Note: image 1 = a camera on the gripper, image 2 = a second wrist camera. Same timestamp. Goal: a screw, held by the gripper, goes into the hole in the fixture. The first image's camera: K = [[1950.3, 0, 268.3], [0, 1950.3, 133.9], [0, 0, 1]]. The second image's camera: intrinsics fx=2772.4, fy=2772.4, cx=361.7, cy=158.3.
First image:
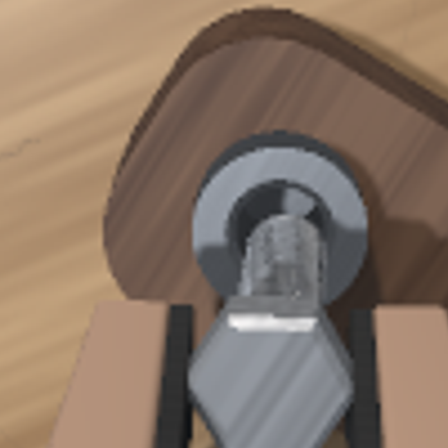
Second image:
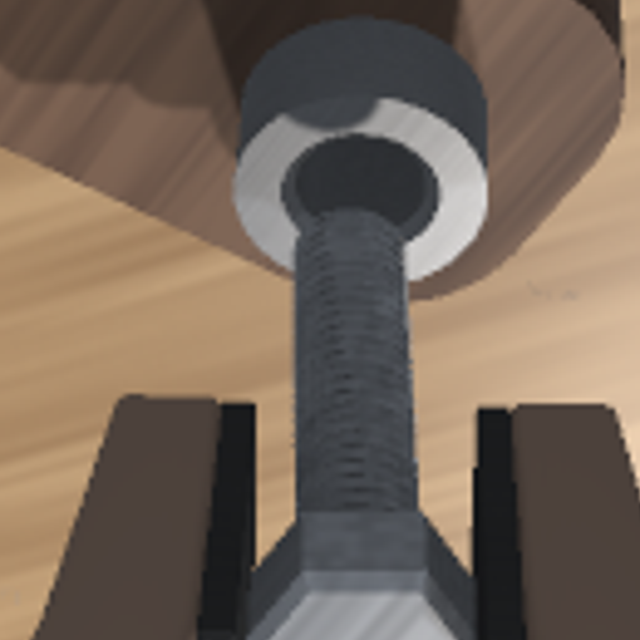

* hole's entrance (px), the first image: [280, 233]
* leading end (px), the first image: [287, 250]
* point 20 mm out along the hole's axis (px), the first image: [282, 285]
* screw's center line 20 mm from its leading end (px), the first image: [278, 318]
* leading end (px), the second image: [349, 249]
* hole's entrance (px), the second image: [360, 194]
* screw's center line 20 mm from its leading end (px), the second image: [355, 448]
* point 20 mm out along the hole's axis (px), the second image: [351, 395]
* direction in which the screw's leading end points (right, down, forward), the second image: [-0.02, -0.61, 0.80]
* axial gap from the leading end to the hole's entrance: 6 mm
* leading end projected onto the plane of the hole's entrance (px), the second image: [352, 192]
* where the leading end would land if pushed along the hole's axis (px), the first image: [286, 235]
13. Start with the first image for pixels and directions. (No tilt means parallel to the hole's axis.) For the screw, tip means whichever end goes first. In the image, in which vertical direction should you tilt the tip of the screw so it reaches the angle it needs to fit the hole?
Down
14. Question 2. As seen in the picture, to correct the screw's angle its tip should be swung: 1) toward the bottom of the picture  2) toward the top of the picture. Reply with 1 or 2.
1
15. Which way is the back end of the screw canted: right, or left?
It's canted left.
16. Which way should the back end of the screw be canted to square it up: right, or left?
It should be canted right.
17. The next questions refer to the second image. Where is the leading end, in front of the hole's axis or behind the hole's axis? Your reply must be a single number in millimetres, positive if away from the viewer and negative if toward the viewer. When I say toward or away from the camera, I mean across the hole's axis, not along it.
0
